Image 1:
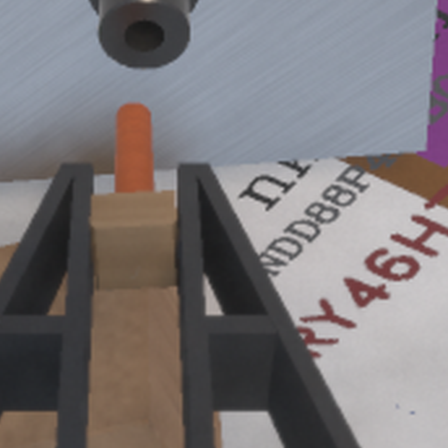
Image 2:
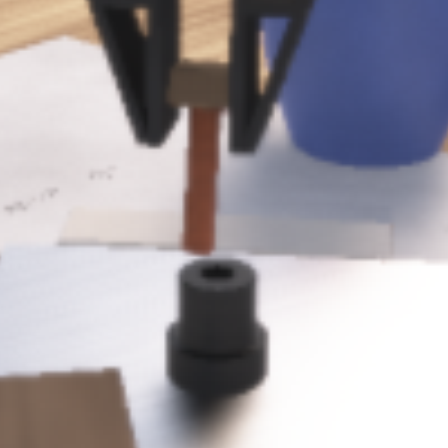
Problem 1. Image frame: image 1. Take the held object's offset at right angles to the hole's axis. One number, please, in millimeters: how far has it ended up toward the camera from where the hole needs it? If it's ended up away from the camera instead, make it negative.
-8.4 mm

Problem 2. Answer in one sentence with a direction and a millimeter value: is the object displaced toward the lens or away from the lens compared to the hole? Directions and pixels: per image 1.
It is displaced 8.4 mm away from the lens.

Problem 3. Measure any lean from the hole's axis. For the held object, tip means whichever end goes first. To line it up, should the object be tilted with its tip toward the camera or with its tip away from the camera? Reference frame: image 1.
Tilt it 10.7° with its tip toward the camera.

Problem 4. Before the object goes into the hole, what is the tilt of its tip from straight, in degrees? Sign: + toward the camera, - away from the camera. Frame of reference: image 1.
-10.7°

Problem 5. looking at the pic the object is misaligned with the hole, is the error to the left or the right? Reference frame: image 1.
to the left
